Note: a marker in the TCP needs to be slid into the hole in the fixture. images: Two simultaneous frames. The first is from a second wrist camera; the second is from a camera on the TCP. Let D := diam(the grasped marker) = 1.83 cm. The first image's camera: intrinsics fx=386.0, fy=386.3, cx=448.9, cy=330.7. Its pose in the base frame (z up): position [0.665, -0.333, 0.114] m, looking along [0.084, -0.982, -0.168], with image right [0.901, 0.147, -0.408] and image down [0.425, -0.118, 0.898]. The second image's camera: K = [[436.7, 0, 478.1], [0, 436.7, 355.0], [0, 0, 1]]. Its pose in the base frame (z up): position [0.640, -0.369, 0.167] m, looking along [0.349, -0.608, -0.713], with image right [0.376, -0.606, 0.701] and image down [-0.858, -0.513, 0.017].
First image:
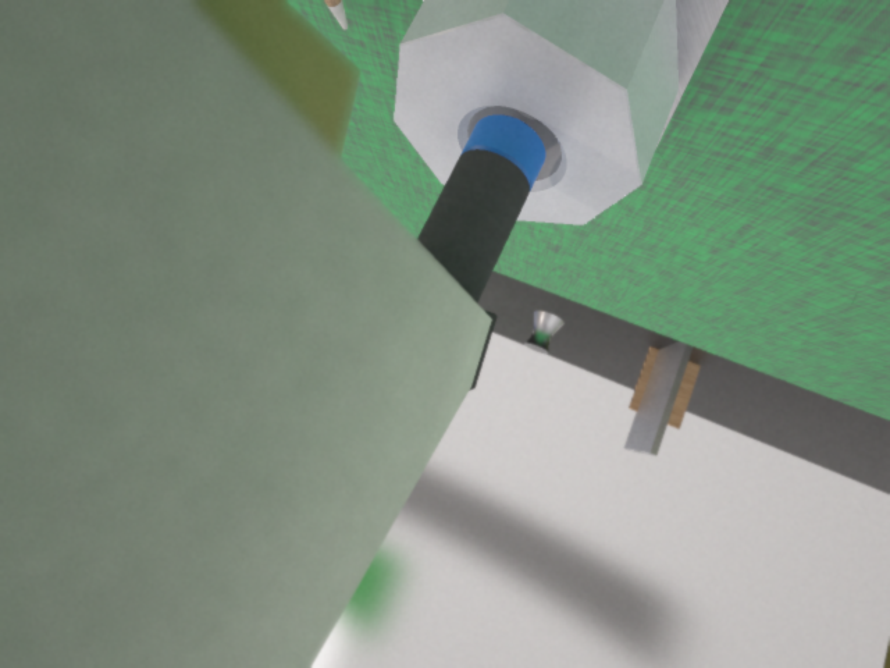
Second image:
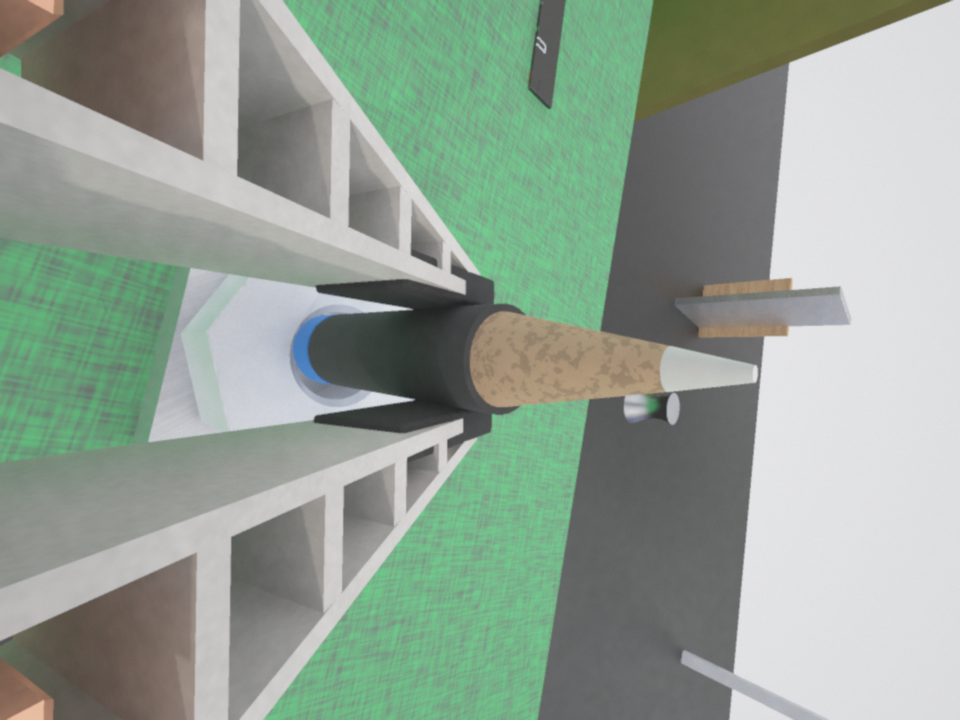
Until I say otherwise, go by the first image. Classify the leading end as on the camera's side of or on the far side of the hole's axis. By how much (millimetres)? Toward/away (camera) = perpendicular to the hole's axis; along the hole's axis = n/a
camera's side, 5.8 mm
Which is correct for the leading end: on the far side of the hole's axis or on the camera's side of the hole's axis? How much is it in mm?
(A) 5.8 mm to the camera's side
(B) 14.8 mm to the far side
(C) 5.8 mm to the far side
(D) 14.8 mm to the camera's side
A
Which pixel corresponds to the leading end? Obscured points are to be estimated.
[510, 143]
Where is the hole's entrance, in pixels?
[510, 153]
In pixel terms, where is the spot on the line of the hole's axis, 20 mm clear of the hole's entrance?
[479, 221]
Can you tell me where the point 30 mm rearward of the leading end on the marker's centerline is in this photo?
[457, 251]
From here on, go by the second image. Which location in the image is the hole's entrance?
[341, 355]
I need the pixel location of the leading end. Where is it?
[325, 348]
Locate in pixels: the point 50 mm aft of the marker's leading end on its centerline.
[442, 355]
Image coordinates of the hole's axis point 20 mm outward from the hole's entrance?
[379, 357]
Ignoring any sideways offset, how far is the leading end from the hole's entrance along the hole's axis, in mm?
1.6 mm
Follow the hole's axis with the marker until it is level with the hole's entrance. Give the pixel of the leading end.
[322, 348]
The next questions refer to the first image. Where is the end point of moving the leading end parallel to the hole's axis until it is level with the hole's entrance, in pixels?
[513, 137]
